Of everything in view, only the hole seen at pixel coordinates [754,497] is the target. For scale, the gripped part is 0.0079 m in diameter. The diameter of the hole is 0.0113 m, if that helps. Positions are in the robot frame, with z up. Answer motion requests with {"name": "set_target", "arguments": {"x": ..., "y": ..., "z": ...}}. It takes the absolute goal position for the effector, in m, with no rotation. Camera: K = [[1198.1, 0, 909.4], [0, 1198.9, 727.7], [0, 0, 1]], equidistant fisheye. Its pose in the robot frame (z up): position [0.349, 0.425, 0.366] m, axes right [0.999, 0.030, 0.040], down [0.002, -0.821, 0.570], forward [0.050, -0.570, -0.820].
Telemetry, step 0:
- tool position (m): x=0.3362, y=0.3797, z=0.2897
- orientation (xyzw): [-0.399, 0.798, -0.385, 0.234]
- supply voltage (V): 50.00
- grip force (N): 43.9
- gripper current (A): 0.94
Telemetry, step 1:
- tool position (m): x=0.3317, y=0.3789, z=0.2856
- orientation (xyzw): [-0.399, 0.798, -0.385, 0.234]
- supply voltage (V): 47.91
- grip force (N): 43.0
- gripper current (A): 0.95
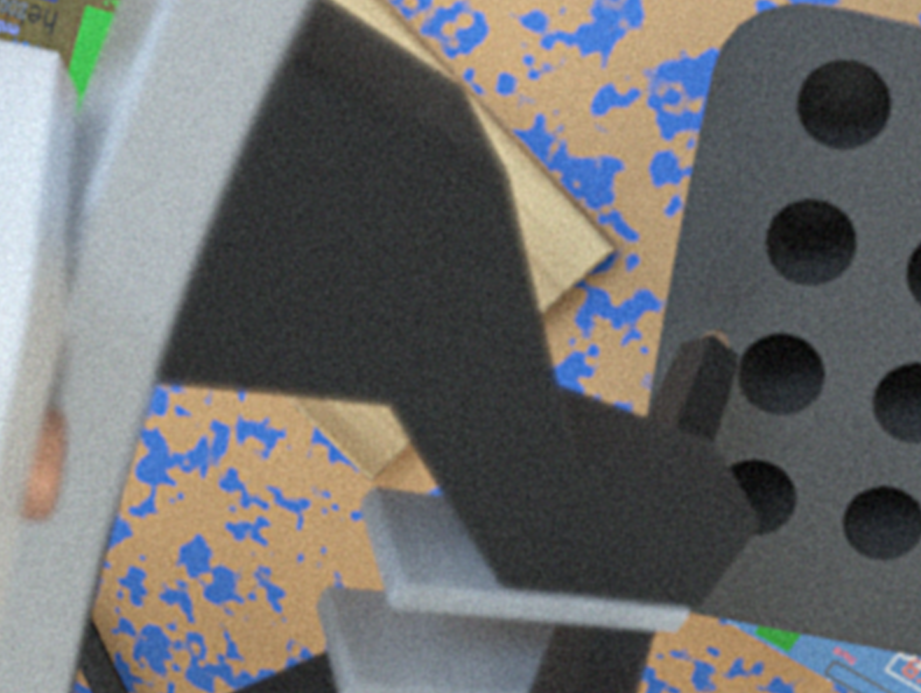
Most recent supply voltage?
47.91 V
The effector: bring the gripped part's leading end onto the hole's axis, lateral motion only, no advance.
{"name": "set_target", "arguments": {"x": 0.3352, "y": 0.3548, "z": 0.2856}}
